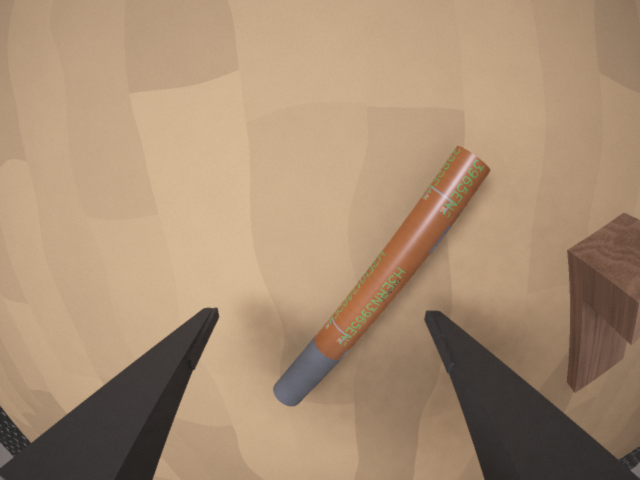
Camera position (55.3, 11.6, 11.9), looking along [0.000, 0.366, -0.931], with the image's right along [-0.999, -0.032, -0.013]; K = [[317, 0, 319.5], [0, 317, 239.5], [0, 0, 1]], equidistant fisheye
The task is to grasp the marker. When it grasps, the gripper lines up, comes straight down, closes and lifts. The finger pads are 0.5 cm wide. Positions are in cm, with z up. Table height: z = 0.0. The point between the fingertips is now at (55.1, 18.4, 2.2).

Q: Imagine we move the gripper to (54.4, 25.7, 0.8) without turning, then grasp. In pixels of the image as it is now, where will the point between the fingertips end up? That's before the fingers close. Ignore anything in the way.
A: (330, 409)

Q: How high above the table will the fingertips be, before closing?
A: 0.8 cm

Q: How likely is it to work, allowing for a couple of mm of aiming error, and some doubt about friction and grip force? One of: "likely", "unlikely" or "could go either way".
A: unlikely
